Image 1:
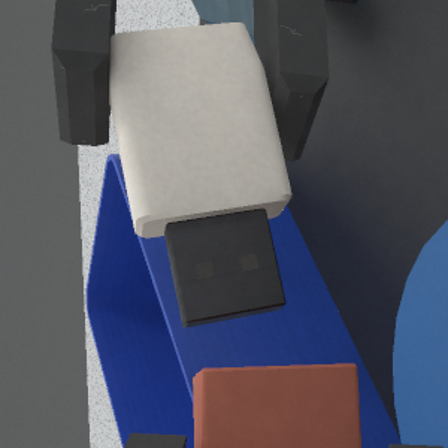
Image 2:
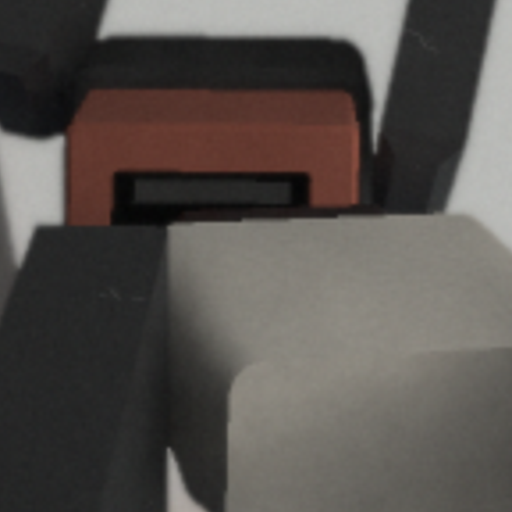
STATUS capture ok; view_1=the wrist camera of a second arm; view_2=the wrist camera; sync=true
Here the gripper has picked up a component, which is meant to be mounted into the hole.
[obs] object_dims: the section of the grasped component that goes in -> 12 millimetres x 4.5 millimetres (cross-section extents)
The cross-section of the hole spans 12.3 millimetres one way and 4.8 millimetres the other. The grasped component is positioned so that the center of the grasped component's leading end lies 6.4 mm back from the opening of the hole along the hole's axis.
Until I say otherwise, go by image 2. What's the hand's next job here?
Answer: Tilt the component's back end 9.8° left, pivoting on its tip. Move the component 4 mm left and 1 mm up in the image. Then guide it straight in.
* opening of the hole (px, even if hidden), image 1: [273, 369]
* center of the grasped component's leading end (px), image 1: [234, 316]
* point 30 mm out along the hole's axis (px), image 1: [264, 125]
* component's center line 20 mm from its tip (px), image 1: [201, 156]
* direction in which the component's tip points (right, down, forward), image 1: [0.22, 0.97, -0.13]
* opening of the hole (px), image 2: [211, 209]
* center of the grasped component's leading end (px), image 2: [280, 244]
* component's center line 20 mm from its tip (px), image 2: [347, 343]
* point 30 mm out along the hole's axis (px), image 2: [188, 347]
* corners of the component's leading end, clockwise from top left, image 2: [179, 210], [380, 202], [378, 276], [177, 286]
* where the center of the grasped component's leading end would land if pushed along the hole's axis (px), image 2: [281, 219]
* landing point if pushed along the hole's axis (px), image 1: [236, 370]

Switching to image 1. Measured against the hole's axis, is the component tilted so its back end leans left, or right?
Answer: left

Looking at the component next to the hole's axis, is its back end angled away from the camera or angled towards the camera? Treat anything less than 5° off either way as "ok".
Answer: ok
